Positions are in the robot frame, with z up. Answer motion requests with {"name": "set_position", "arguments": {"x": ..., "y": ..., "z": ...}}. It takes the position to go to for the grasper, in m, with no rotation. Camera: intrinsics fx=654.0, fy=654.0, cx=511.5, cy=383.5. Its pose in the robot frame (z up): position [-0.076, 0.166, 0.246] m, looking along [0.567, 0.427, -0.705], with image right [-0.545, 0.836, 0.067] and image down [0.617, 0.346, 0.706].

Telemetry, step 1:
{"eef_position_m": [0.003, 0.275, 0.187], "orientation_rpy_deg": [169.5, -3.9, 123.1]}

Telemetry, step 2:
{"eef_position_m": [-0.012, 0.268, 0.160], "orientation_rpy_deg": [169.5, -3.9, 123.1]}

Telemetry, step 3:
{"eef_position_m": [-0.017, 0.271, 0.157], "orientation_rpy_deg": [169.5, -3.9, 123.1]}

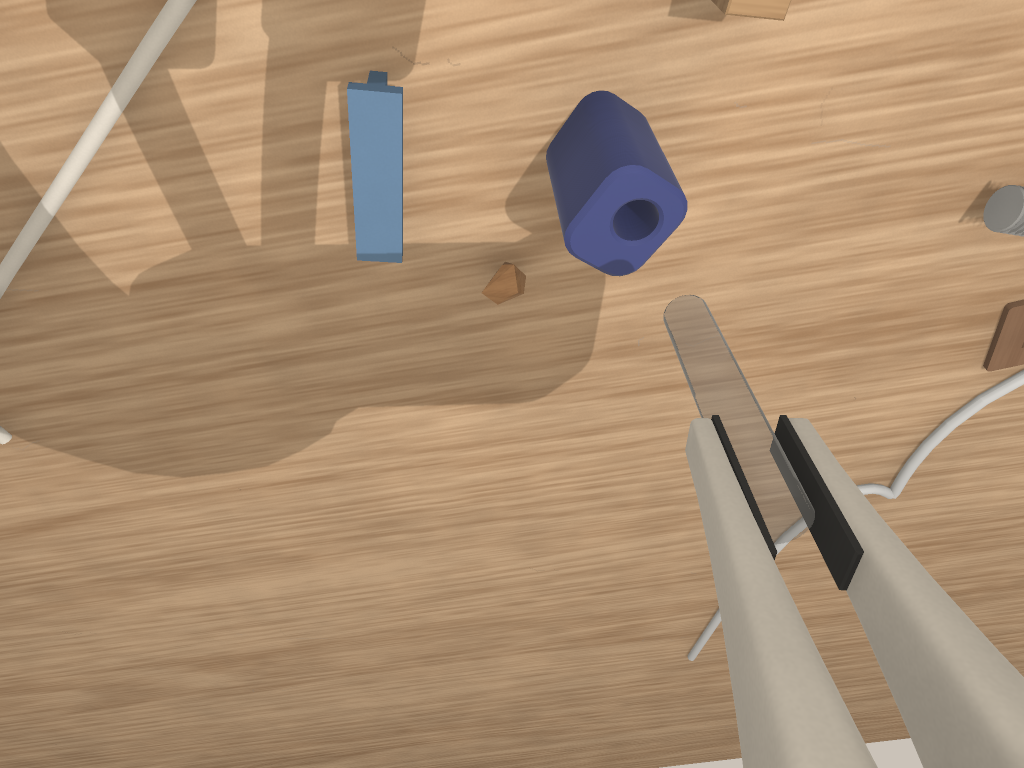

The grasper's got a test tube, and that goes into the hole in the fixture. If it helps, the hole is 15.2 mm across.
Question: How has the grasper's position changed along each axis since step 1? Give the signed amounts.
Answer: [-0.020, -0.004, -0.030]
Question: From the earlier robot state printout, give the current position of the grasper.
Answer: [-0.017, 0.271, 0.157]
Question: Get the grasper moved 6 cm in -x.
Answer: {"name": "set_position", "arguments": {"x": -0.077, "y": 0.271, "z": 0.157}}
